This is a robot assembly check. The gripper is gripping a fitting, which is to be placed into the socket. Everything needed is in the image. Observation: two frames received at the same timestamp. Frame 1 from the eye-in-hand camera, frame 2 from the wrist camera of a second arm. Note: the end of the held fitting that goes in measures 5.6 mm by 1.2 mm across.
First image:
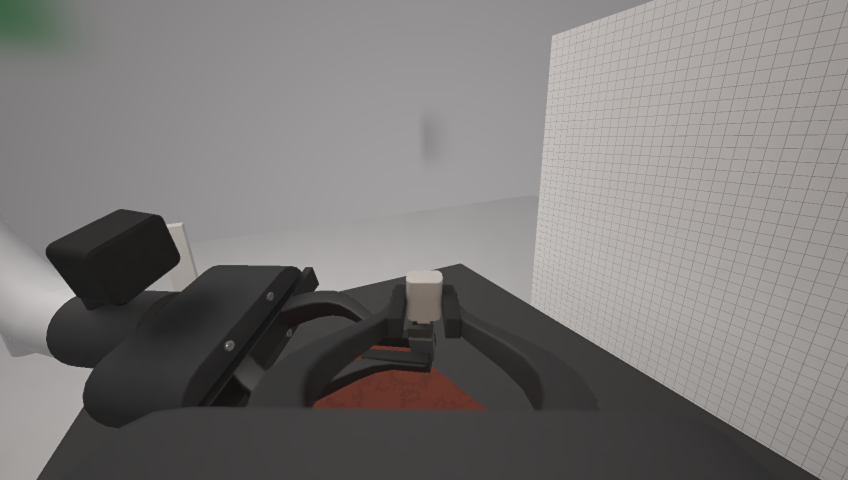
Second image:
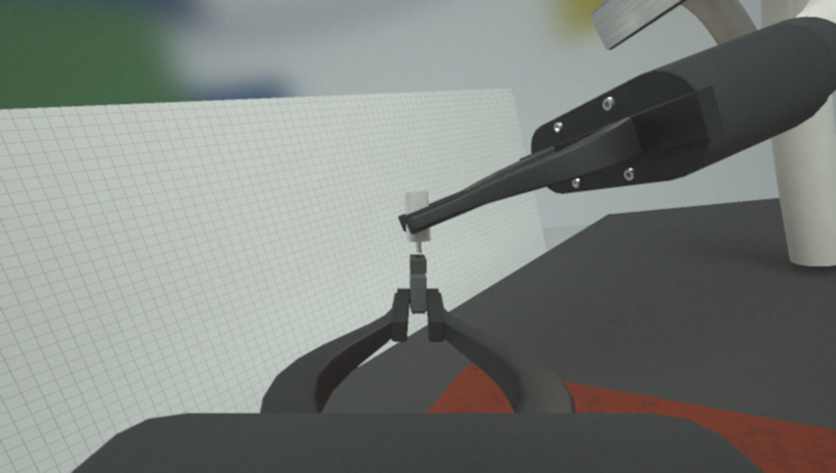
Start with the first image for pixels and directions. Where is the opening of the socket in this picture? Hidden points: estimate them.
(419, 323)
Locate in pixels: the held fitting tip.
(423, 322)
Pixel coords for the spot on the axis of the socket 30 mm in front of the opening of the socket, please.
(413, 271)
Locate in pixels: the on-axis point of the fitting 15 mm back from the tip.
(424, 296)
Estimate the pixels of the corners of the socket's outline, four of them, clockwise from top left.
(413, 321), (427, 321), (426, 324), (412, 324)
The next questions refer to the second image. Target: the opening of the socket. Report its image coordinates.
(417, 256)
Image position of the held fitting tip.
(419, 252)
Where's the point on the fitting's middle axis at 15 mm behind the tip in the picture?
(417, 217)
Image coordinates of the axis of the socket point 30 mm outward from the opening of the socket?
(417, 185)
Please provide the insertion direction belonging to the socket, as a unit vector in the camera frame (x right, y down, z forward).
[0.00, 0.99, 0.14]
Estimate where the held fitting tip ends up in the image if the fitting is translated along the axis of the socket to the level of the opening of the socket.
(419, 255)
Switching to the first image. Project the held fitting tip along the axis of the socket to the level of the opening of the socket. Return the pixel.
(424, 324)
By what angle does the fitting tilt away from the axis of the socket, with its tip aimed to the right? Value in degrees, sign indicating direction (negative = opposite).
-5
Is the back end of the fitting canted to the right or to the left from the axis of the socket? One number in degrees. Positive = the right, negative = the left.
5
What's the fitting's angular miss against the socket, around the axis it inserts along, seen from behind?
8 degrees counterclockwise
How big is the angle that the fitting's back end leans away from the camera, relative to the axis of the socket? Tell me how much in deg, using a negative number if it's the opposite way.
2
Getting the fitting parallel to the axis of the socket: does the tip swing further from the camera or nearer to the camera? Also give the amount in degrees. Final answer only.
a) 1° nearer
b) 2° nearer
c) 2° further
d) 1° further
c
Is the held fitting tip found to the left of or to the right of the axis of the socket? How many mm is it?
2 mm right
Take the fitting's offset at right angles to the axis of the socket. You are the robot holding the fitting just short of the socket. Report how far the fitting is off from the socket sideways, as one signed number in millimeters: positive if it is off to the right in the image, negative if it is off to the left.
+2 mm
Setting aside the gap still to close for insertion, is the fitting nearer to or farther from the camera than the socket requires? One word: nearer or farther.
nearer
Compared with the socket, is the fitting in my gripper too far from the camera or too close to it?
It's too close to the camera.
